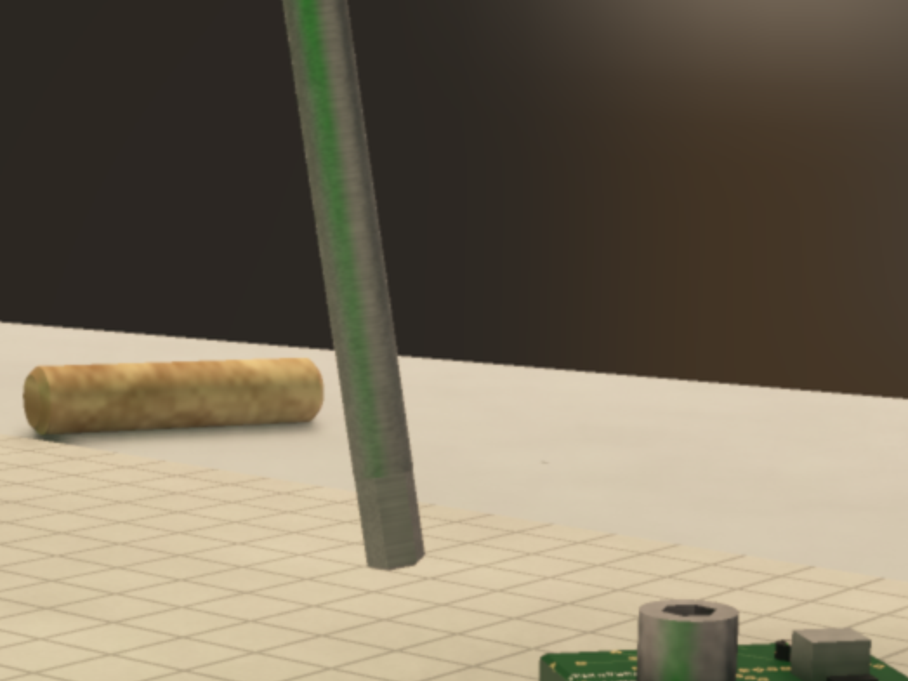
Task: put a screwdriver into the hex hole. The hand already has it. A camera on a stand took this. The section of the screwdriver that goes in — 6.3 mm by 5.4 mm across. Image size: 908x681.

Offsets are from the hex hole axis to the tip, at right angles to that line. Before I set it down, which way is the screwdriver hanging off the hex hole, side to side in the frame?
Left
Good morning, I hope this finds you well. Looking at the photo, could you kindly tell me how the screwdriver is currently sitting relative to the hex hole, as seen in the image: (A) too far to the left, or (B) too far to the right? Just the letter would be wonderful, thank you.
A
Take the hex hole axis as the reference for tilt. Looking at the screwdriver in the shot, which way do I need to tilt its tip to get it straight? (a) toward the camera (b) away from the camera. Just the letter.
a
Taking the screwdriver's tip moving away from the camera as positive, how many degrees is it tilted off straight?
2°
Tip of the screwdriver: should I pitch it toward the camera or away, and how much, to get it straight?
Toward, 2°
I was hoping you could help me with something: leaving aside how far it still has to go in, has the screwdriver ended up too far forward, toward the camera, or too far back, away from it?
forward
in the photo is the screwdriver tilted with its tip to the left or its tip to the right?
right
